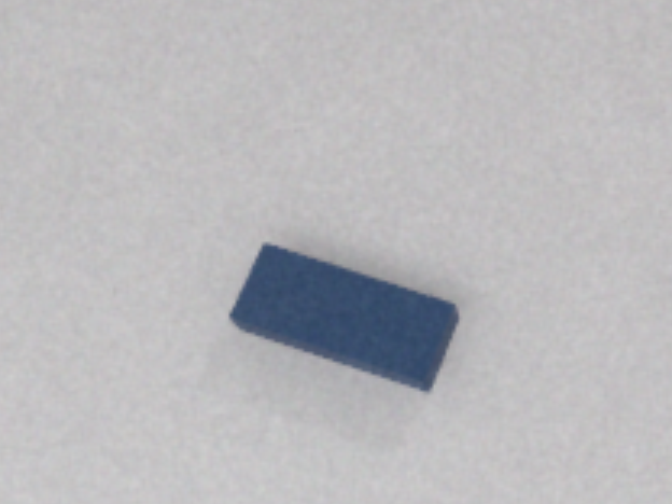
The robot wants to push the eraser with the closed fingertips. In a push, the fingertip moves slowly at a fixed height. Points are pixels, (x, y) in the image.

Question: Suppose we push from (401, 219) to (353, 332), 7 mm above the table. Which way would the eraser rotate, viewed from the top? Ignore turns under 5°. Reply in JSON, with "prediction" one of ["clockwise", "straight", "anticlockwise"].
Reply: {"prediction": "clockwise"}
